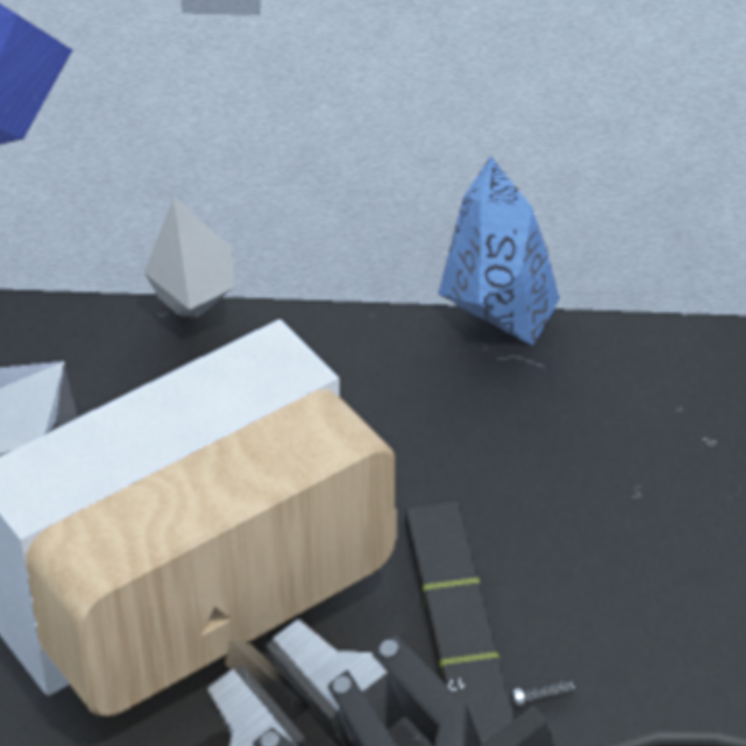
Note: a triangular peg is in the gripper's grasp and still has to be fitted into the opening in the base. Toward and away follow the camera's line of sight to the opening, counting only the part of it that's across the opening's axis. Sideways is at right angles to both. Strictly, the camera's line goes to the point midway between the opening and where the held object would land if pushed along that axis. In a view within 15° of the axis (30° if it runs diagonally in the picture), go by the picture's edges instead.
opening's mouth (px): (215, 620)
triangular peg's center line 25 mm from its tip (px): (289, 700)
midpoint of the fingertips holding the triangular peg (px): (264, 676)
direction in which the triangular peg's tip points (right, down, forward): [-0.61, -0.43, 0.67]
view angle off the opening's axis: 55.7 deg
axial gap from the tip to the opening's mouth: 8 mm
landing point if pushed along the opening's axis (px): (217, 628)

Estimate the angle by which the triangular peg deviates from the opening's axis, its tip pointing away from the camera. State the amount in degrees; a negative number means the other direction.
5.5

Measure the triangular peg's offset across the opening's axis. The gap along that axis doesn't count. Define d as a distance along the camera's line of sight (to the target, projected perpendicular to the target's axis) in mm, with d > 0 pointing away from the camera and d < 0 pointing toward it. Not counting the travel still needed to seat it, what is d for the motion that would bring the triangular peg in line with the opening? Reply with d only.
-3

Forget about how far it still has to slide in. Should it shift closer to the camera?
Yes

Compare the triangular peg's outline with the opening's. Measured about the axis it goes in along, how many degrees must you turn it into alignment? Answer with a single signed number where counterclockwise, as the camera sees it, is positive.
-14.2 degrees

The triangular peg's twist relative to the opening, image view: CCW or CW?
CCW
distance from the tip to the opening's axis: 3 mm
